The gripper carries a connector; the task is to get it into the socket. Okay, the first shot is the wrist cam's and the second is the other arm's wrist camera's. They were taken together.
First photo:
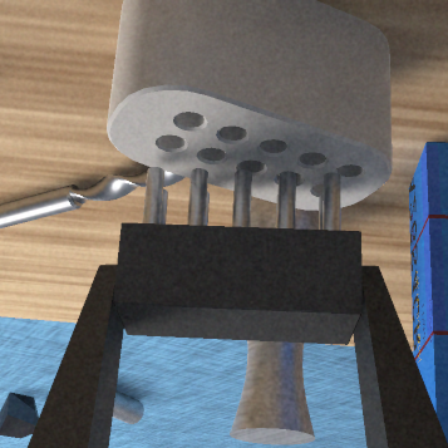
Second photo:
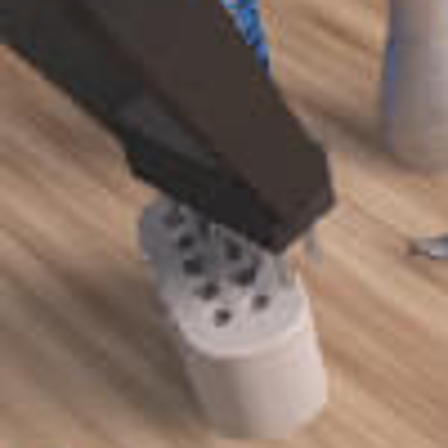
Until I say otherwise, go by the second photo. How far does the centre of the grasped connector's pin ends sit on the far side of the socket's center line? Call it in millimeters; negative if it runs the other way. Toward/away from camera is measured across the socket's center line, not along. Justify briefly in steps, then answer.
The second photo: leading end at (245, 238), socket at (213, 257)
The first photo: leading end at (243, 184), socket at (262, 158)
Let g be the gap along the axis, d the offset away from the second photo's camera, and s the offset to the right in the second photo
s ≈ 7.5 mm
In the second photo it looks 1.9 mm out along the axis: 0.73 g + 0.68 d - 0.01 s = 1.9
In the first photo it looks -3.3 mm across the axis (right is positive): 0.82 d - 0.57 s = -3.3
Solving: g = 1.6 mm, d = 1.2 mm
Answer: 1.2
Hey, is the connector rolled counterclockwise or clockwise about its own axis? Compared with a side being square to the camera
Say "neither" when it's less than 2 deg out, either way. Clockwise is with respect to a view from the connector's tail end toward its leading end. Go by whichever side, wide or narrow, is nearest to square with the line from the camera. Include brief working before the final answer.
Across its leading end, its midline runs from (227, 254) to (263, 222)
Square to the camera, that would run from (219, 245) to (271, 231)
So it's rolled about 35° counterclockwise
Answer: counterclockwise
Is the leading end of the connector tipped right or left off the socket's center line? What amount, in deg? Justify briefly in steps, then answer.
Leading end at (245, 238)
10 mm back along its center line: (235, 201)
If it were straight, that would be at (235, 201)
The difference has a component of 0.3 px left
At about 5.03 px/mm, that's 0.3 / 5.03 = 0.1 mm
Its tail end leans asin(0.1 / 10) = 1° that way, so its leading end points right
Answer: 1 deg right
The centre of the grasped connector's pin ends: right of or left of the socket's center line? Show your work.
Leading end at (245, 238), socket at (213, 257)
Gap along the axis ≈ 1.7 mm
Pushed straight in, it lands at (247, 244)
Its miss has a component of 36.6 px right
Scale that way ≈ 4.88 px/mm
Offset = 36.6 / 4.88 = 7.5 mm
Answer: right
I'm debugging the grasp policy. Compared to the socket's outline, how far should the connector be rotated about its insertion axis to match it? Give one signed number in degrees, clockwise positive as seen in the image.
28°
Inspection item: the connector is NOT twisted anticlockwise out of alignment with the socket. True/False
False
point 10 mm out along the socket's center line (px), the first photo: (260, 208)
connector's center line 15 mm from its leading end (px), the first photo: (239, 258)
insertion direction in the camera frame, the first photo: [0.06, -0.94, 0.35]
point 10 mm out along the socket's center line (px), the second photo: (202, 221)
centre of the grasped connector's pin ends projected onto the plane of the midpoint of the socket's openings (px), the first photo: (243, 177)
